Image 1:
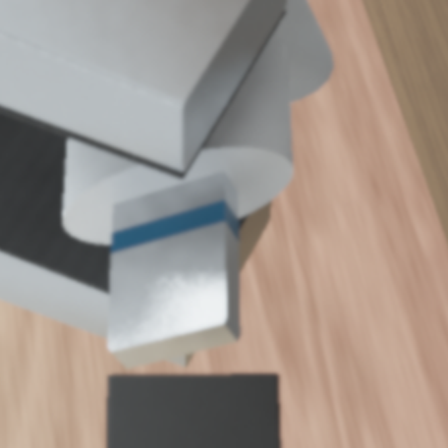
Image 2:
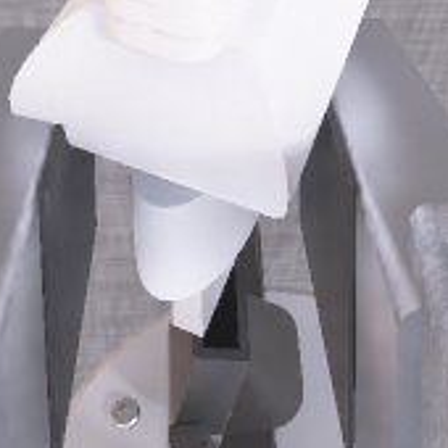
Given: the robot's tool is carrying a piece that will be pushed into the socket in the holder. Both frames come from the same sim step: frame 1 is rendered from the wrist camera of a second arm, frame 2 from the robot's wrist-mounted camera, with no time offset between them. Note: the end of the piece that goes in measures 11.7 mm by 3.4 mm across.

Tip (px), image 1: (173, 346)
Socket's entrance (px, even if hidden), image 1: (193, 388)
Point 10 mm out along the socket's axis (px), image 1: (192, 284)
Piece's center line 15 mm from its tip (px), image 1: (174, 214)
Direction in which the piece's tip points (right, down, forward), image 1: [-0.01, 0.88, -0.47]
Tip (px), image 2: (208, 285)
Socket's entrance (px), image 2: (219, 295)
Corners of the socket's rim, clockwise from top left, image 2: (201, 245), (234, 247), (239, 349), (203, 348)
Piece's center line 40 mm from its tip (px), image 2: (205, 39)
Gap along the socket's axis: 4.9 mm
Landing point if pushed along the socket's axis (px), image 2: (202, 308)
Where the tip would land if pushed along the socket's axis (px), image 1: (173, 397)

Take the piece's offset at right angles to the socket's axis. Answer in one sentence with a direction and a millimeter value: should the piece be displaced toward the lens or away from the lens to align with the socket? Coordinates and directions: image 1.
It should be displaced 2.1 mm toward the lens.

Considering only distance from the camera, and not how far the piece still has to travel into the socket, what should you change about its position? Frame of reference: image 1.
Move it closer to the camera

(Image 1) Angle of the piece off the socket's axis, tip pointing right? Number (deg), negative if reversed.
0

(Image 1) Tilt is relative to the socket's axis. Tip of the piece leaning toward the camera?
Yes

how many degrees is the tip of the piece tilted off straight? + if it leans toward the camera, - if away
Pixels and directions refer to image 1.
+9°

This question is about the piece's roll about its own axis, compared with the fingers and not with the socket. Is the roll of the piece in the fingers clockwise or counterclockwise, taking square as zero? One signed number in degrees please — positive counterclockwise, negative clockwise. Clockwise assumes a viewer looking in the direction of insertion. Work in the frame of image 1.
-24

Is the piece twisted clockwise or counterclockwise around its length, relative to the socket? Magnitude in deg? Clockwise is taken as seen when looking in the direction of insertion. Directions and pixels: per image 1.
Clockwise, 24°
